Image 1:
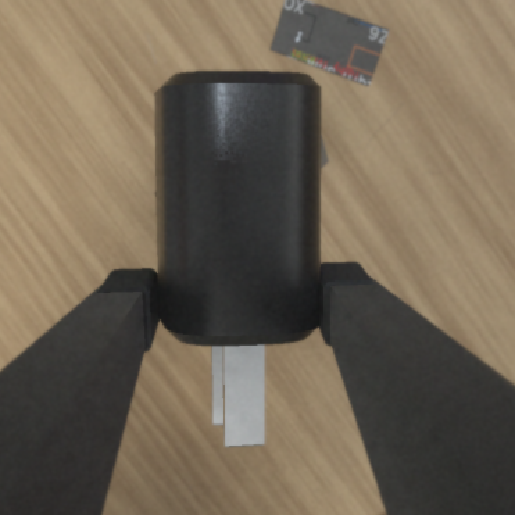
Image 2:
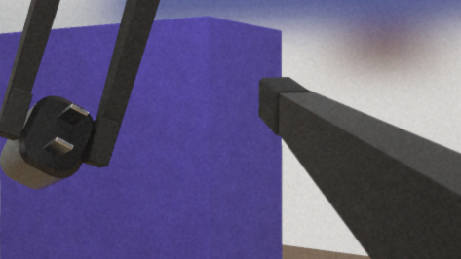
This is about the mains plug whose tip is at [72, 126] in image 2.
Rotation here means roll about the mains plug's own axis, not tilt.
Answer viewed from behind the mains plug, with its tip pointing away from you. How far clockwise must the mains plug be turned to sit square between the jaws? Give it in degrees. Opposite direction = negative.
+9.5
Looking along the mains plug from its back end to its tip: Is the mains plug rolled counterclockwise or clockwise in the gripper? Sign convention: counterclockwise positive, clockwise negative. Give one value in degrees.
+9.5
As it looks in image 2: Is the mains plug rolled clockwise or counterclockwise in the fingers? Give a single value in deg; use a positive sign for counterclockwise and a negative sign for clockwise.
-9.5
